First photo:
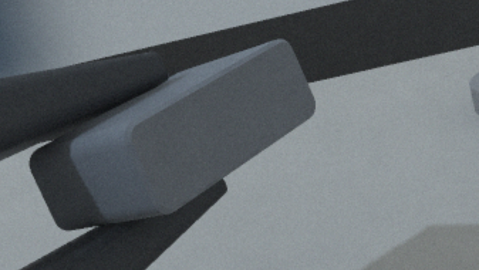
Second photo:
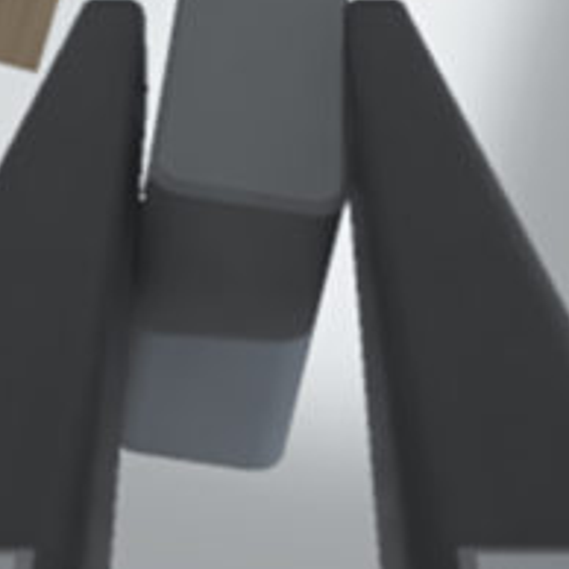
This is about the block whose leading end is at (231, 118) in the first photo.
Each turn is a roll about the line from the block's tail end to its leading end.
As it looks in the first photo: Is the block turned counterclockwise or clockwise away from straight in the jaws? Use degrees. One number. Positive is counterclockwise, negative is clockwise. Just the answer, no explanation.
+4

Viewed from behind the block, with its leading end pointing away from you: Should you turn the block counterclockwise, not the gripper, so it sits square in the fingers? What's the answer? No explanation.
Yes

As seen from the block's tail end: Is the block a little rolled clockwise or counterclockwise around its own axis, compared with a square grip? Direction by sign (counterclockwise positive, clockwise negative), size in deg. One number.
-4

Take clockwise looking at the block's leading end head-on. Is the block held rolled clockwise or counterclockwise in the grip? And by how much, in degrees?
Counterclockwise, 4°
